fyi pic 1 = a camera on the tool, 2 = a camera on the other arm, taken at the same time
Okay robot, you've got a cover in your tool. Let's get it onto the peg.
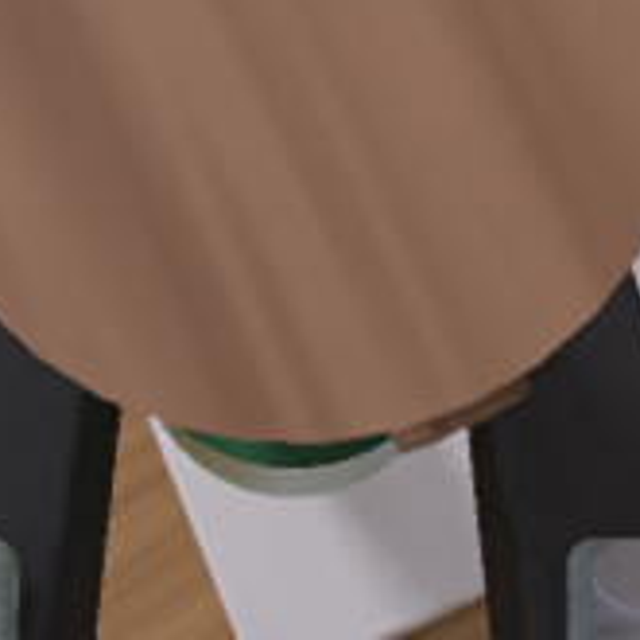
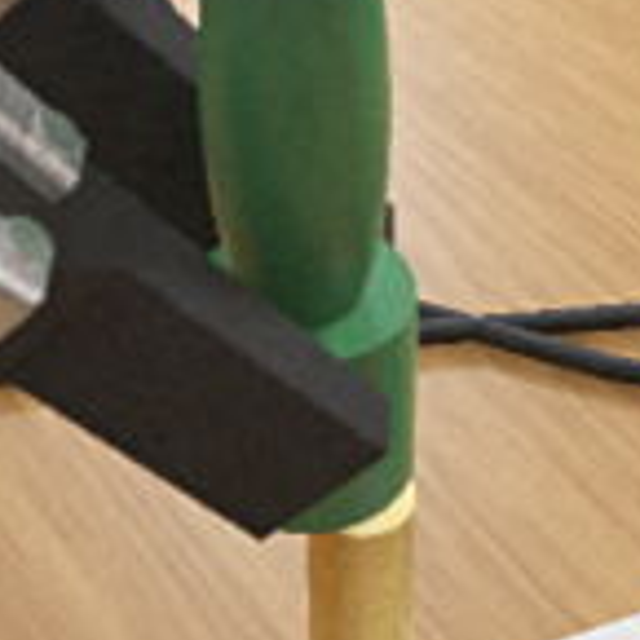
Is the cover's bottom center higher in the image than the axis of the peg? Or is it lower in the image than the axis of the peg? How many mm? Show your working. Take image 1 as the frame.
Bottom at (293, 329), peg at (279, 270)
Gap along the axis ≈ 6.7 mm
Pushed straight on, it lands at (297, 342)
Its miss has a component of 72.2 px down in the image
Scale that way ≈ 13.57 px/mm
Offset = 72.2 / 13.57 = 5.3 mm
So: Lower, 5.3 mm
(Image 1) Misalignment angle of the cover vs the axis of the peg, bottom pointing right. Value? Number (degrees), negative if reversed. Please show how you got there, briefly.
Bottom at (293, 329)
50 mm back along its center line: (293, 191)
If it were straight, that would be at (242, 192)
The difference has a component of 50.7 px right
At about 19.09 px/mm, that's 50.7 / 19.09 = 2.7 mm
Its top leans asin(2.7 / 50) = 3° that way, so its bottom points left
So: -3
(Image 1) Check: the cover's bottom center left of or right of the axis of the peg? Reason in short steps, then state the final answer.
Bottom at (293, 329), peg at (279, 270)
Gap along the axis ≈ 6.7 mm
Pushed straight on, it lands at (297, 342)
Its miss has a component of 18.2 px right
Scale that way ≈ 13.12 px/mm
Offset = 18.2 / 13.12 = 1.4 mm
So: Right
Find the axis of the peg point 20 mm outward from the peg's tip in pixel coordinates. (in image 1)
(262, 221)
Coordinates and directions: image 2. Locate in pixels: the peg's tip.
(360, 497)
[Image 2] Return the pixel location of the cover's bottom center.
(310, 460)
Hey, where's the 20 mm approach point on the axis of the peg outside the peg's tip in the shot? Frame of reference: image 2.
(358, 356)
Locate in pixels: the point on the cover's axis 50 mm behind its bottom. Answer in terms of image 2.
(294, 67)
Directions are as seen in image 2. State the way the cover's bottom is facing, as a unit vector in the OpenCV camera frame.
[-0.01, 0.76, 0.65]
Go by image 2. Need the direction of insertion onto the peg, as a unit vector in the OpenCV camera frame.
[-0.01, 0.79, 0.61]
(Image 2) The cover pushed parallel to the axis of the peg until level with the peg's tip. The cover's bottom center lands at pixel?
(312, 505)
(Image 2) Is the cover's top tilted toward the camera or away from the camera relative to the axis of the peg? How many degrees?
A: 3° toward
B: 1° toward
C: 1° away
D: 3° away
A
